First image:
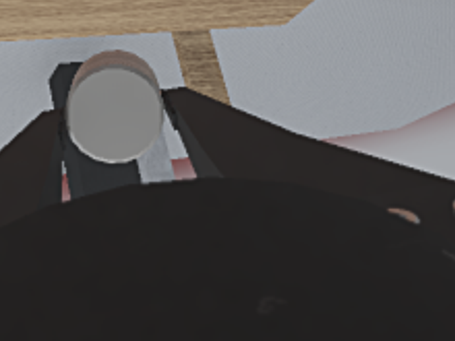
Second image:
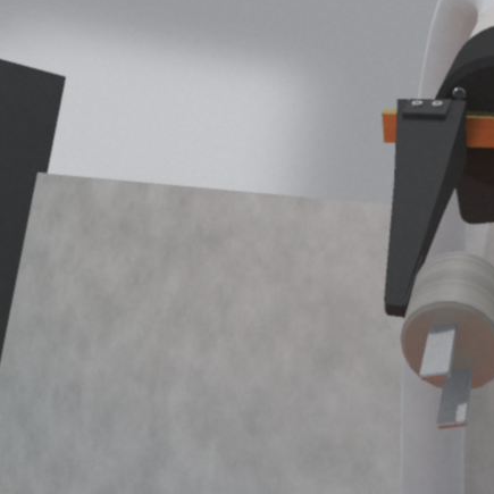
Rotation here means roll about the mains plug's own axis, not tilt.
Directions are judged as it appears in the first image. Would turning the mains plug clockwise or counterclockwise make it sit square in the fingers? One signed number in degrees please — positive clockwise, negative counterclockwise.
-15
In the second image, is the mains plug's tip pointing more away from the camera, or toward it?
Toward
